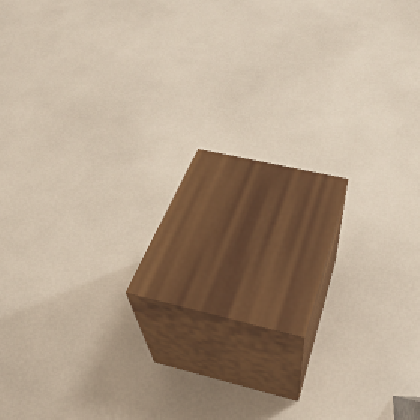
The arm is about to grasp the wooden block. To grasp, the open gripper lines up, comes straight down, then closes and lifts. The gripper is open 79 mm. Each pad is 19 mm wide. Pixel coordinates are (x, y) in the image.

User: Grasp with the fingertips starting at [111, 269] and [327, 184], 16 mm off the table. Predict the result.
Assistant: It slips out as the fingers close.
